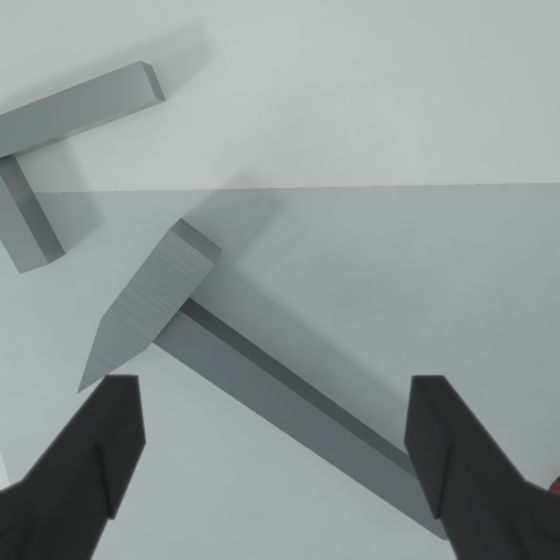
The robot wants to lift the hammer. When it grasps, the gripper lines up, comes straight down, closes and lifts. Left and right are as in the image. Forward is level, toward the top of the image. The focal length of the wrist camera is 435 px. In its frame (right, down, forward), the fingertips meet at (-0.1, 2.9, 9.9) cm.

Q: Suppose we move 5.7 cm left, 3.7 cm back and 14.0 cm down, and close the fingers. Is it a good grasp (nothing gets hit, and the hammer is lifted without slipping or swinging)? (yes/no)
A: no
